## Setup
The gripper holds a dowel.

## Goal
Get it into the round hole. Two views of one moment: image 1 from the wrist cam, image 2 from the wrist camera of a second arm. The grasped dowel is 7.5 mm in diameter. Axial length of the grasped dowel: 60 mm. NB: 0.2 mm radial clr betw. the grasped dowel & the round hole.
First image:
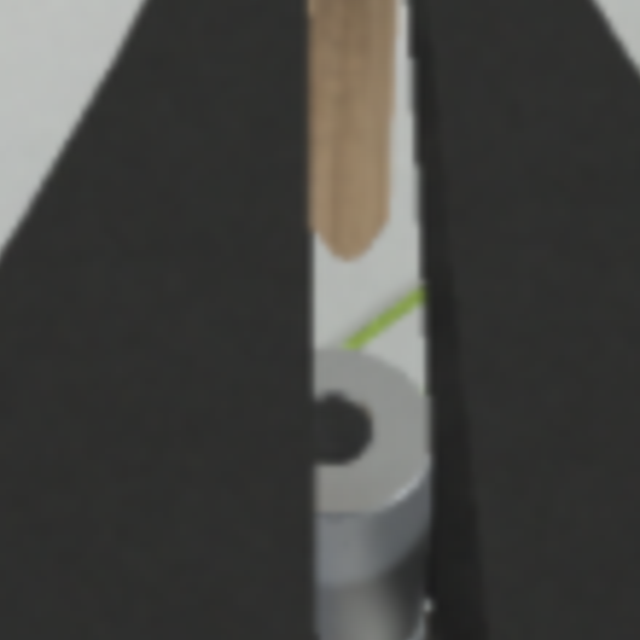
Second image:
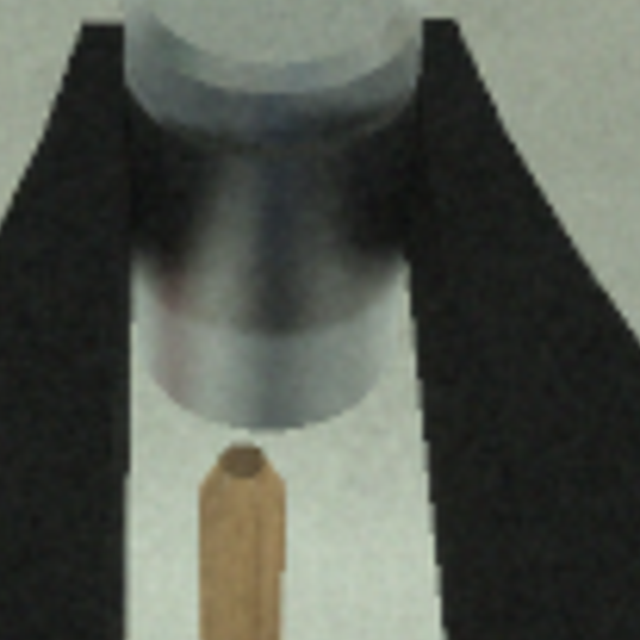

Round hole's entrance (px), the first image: (332, 427)
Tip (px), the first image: (347, 244)
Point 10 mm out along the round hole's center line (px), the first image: (333, 361)
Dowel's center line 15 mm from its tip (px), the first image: (349, 127)
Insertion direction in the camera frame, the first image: [0.01, 0.75, 0.66]
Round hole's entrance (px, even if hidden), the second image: (266, 333)
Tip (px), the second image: (243, 460)
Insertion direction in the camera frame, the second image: [0.00, -0.70, -0.71]
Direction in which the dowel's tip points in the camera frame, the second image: [0.00, -0.70, -0.71]
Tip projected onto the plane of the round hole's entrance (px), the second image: (244, 290)
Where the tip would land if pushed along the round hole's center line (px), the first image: (345, 388)

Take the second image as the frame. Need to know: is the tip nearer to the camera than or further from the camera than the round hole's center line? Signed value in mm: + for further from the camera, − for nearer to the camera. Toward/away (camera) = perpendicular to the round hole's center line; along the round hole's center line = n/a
4.3

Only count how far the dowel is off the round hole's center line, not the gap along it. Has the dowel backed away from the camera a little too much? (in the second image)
Yes

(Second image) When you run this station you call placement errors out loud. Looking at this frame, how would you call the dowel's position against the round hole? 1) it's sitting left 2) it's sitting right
1

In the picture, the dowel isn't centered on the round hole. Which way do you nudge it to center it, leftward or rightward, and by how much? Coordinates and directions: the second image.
Rightward, 1.7 mm

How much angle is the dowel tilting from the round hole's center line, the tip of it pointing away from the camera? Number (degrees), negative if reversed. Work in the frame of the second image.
0

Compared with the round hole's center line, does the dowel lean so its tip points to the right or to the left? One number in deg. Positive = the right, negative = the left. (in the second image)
0
